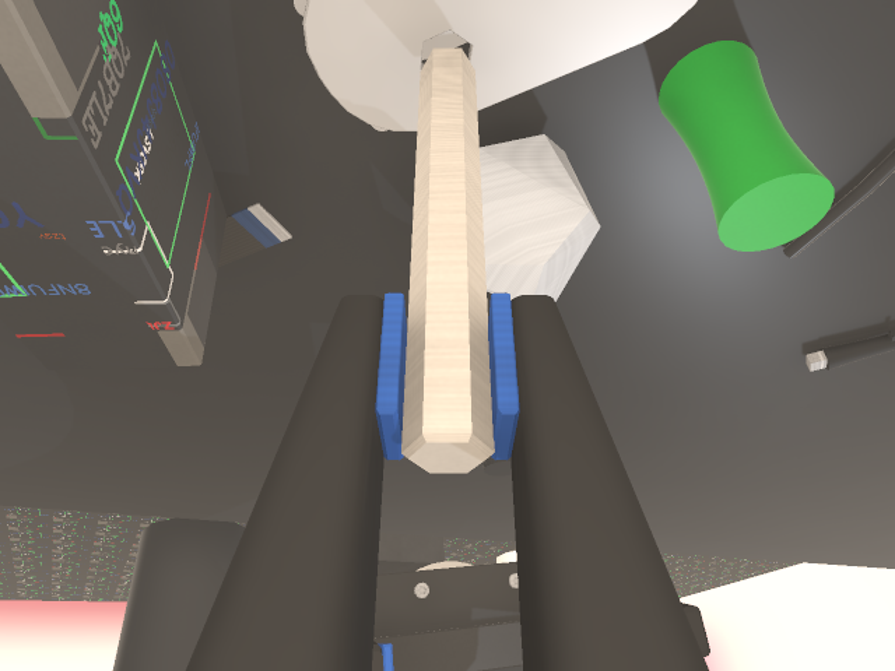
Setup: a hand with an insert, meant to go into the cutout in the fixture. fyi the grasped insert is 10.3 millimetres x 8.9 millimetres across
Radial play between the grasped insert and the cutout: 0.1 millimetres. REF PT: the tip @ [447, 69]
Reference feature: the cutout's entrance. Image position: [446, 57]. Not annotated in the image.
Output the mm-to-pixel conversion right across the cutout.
5.2
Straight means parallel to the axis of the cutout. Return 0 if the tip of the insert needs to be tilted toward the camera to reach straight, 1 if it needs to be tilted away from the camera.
0
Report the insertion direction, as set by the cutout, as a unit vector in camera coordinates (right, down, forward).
[-0.08, -0.83, 0.55]
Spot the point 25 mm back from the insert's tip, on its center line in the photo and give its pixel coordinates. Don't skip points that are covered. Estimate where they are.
[447, 151]
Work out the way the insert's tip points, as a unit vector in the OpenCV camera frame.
[0.00, -0.80, 0.60]
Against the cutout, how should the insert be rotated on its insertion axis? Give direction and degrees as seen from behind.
Anticlockwise 22.2°
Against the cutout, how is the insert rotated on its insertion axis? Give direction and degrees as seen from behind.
Clockwise 22.2°
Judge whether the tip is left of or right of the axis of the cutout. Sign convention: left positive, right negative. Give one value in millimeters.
0.0
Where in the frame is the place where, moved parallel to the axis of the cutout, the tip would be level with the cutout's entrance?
[446, 57]
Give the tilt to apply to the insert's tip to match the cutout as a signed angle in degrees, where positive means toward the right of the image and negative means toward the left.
-4.0°
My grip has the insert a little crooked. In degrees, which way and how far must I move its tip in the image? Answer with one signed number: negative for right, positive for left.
4.0°
